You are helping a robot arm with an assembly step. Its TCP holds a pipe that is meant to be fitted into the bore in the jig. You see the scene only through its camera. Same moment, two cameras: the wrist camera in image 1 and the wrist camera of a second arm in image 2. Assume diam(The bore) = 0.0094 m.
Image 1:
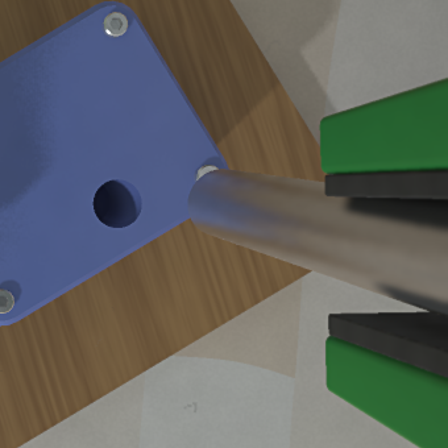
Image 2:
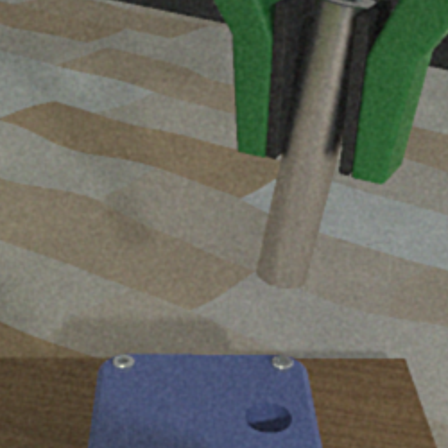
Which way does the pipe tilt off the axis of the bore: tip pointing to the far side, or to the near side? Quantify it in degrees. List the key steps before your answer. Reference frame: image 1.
Tip at (220,202)
20 mm back along its center line: (342,231)
If it were straight, that would be at (330,207)
The difference has a component of 15.1 px to the far side
At about 10.18 px/mm, that's 15.1 / 10.18 = 1.5 mm
Its tail end leans asin(1.5 / 20) = 4° that way, so its tip points to the near side
=> 4 deg to the near side
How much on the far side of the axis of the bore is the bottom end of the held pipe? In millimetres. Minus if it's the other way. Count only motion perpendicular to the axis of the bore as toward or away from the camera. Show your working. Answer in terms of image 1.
Image 1: tip at (220,202), bore at (117,203)
Image 2: tip at (281,275), bore at (268,417)
Let g be the gap along the axis, d the offset away from image 1's camera, and s the offset downward in image 1
s ≈ -1.2 mm
In image 1 it looks 13.1 mm out along the axis: 0.33 g + 0.94 d + 0.02 s = 13.1
In image 2 it looks 25.9 mm out along the axis: 0.77 g + 0.57 d - 0.29 s = 25.9
Solving: g = 30.9 mm, d = 3.1 mm
=> 3.1
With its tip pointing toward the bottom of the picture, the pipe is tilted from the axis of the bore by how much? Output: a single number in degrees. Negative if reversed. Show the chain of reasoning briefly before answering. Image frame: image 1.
Tip at (220,202)
20 mm back along its center line: (342,231)
If it were straight, that would be at (330,207)
The difference has a component of 23.2 px toward the bottom of the picture
At about 10.11 px/mm, that's 23.2 / 10.11 = 2.3 mm
Its tail end leans asin(2.3 / 20) = 7° that way, so its tip points toward the top of the picture
=> -7
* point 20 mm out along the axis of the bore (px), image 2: (274,334)
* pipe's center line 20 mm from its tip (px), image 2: (305,174)
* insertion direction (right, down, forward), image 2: [-0.01, 0.82, 0.57]
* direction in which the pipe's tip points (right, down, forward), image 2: [-0.15, 0.81, 0.57]
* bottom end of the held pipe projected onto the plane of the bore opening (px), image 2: (270,407)
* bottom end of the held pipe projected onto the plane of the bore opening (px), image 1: (133,198)
